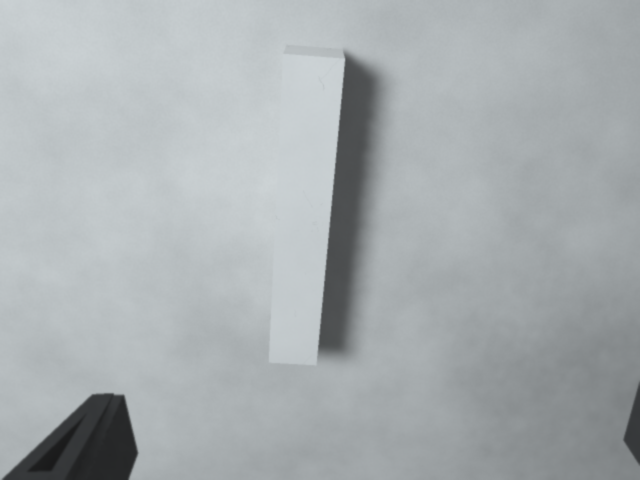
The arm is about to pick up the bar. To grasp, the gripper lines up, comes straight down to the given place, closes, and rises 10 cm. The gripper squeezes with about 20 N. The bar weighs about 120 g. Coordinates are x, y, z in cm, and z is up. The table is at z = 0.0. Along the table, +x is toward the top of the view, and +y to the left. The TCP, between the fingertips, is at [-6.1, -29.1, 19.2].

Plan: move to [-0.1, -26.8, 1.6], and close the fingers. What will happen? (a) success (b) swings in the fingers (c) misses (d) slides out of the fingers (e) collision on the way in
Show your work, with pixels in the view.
Open fingertips: [178, 24] and [409, 16]
Their height above the table: 1.6 cm
Way in: clear.
Between the pads: nothing. They close 0.4 cm to the side of it.
Answer: c

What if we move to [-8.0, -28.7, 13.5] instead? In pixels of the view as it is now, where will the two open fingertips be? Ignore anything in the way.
[181, 336] and [509, 327]

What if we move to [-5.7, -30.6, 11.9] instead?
[247, 246] and [566, 236]

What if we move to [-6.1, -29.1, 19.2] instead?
[132, 421] and [630, 407]
